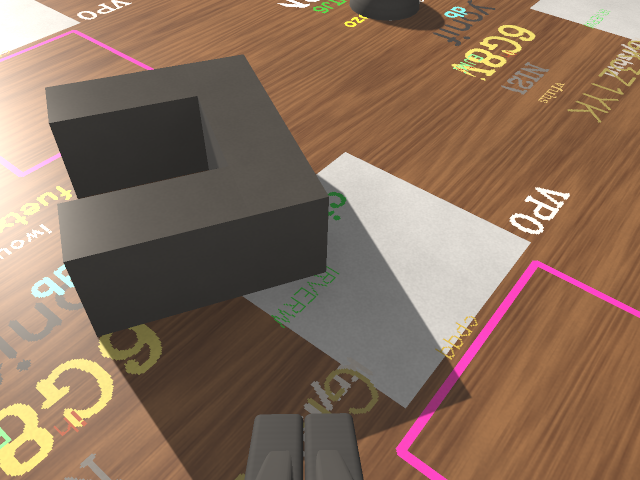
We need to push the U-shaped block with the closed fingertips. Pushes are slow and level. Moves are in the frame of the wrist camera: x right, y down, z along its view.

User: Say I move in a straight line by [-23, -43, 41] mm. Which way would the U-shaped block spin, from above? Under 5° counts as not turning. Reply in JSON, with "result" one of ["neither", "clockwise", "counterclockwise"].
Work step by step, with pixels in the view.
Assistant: The push goes from [303, 436] to [222, 222].
In the view, it goes mostly up.
The center of mass is at [196, 172]. Projected to the push's height, it's at [194, 160].
The push's line passes through the center of mass.
Pushing up, through the center of mass, slides it with almost no turn.
Answer: {"result": "neither"}

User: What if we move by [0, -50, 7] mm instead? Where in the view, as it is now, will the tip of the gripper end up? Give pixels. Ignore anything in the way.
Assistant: [304, 184]

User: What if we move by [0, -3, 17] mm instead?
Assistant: [305, 397]
